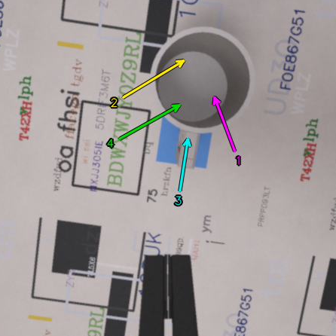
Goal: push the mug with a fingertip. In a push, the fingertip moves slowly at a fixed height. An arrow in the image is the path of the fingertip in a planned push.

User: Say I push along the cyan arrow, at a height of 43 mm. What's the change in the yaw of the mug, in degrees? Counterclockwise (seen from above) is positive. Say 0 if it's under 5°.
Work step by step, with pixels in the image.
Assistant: The push goes from (180, 190) to (187, 139).
In the image, it goes mostly up.
The center of mass is at (194, 92).
The push's line passes through the center of mass.
Pushing up, through the center of mass, slides it with almost no turn.
Answer: 0
